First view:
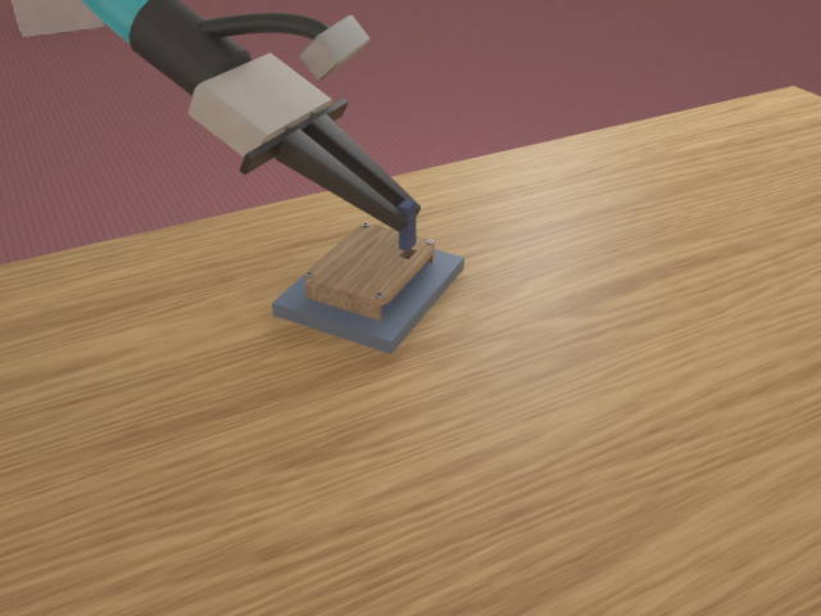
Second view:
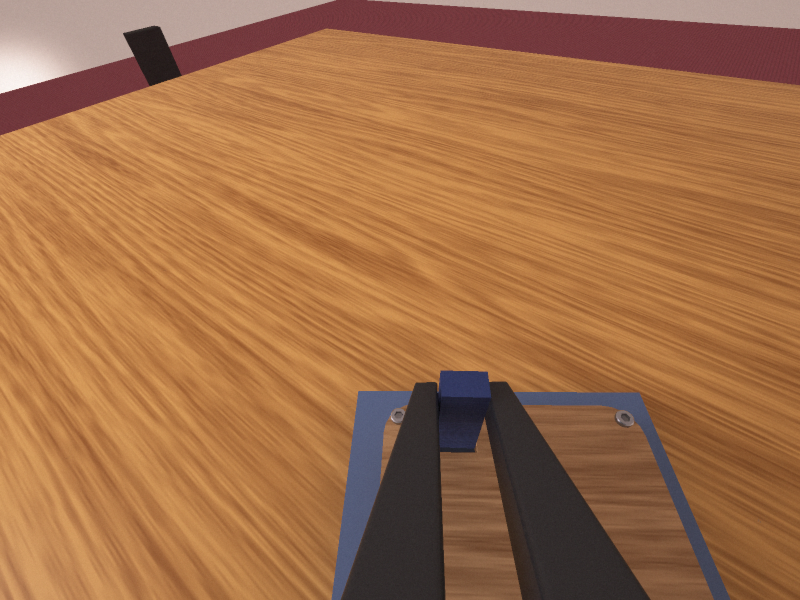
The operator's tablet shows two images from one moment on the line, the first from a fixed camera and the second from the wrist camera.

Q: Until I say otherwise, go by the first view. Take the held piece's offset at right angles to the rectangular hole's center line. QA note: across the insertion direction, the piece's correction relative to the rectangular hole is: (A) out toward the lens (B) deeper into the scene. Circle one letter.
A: A
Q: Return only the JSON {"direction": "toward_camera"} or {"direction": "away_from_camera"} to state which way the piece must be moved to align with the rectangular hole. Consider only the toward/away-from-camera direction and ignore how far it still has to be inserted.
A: {"direction": "toward_camera"}
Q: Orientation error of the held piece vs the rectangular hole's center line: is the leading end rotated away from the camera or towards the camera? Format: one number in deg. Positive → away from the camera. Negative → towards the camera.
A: 1.5
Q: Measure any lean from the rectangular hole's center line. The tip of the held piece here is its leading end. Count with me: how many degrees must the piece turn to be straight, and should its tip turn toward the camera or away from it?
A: 1.5 degrees, toward the camera.
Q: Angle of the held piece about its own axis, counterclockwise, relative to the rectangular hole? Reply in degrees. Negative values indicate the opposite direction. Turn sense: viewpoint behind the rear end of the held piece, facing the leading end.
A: 0.0
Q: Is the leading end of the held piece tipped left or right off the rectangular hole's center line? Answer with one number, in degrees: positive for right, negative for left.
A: 1.1
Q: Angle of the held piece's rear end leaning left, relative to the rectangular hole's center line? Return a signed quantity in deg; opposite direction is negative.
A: 1.1
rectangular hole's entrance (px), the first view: (408, 253)
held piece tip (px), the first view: (407, 246)
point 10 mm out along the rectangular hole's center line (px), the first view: (408, 242)
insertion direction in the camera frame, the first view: [-0.01, 0.82, 0.58]
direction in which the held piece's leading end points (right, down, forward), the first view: [0.01, 0.80, 0.60]
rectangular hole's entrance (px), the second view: (456, 440)
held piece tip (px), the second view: (454, 436)
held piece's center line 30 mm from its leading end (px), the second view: (462, 395)
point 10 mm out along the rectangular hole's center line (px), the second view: (458, 428)
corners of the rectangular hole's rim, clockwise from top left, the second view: (437, 428), (474, 429), (476, 452), (438, 451)
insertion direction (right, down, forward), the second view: [0.06, 0.68, 0.74]
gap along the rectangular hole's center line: 5.6 mm
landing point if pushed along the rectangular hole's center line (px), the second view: (453, 442)
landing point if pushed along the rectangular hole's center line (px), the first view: (407, 252)
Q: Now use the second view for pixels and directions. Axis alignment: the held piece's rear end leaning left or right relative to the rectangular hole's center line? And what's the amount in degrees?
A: right, 1.9°
